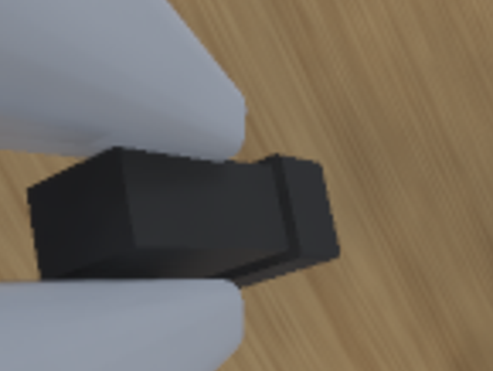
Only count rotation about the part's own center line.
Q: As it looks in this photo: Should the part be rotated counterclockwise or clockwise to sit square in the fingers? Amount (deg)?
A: clockwise, 15°
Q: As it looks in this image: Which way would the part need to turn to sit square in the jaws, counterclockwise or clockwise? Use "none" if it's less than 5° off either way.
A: clockwise
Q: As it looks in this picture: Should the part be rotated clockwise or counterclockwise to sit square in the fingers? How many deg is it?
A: clockwise, 15°
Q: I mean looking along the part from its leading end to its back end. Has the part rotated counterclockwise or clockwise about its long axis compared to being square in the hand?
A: clockwise
